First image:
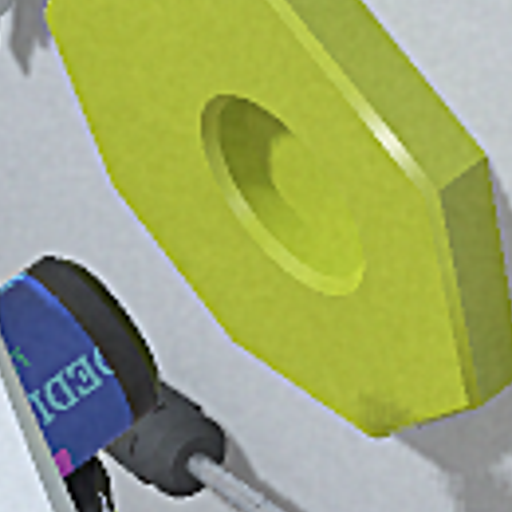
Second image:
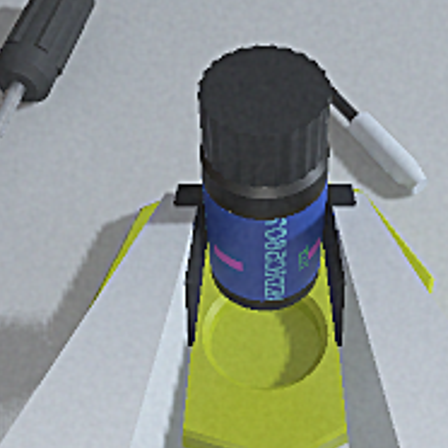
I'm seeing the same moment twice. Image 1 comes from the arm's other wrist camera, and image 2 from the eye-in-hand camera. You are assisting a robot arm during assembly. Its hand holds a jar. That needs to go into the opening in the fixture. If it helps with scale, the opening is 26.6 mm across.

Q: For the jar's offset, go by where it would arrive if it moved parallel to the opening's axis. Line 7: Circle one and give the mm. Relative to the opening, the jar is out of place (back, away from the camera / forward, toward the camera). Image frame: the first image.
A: Forward, toward the camera, 1 mm
